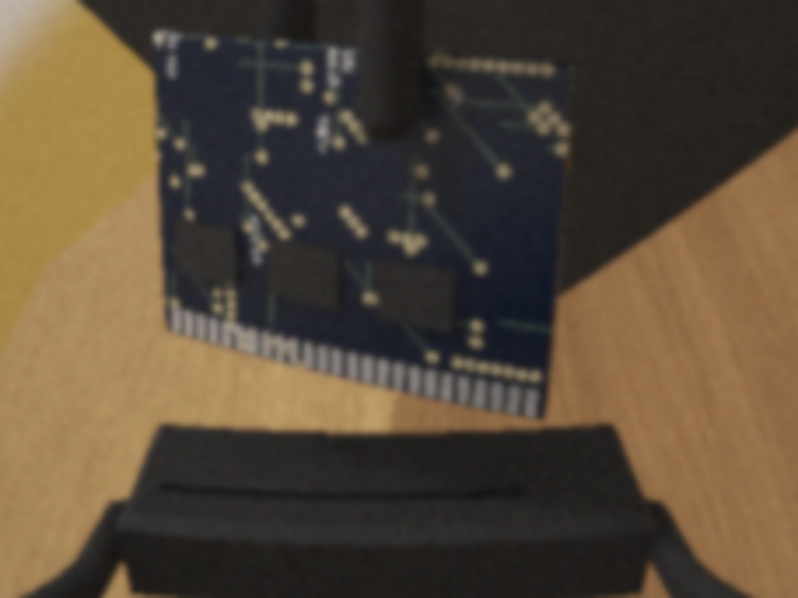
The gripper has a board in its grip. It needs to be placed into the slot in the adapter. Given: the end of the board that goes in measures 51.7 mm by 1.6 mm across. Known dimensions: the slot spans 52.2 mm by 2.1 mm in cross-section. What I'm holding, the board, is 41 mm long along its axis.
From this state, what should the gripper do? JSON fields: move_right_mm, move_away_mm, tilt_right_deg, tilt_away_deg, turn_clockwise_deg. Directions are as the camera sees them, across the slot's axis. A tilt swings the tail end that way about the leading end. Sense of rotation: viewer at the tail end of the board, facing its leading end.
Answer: {"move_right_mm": 0.1, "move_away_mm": 5.9, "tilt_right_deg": -1, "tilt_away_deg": -3, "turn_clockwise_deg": -24}
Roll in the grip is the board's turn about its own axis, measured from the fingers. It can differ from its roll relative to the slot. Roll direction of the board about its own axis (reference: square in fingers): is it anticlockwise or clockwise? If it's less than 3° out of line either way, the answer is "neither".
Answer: anticlockwise
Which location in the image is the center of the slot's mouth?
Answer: (343, 494)
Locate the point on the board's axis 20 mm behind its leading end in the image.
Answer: (339, 224)
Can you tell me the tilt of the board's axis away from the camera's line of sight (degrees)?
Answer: 61
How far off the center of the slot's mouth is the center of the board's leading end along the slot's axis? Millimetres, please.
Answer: 24 mm
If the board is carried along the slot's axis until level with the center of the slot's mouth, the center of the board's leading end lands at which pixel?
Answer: (343, 521)
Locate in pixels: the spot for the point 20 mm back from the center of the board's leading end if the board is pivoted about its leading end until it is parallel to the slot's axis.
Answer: (335, 227)
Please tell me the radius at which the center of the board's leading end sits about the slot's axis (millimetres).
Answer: 6
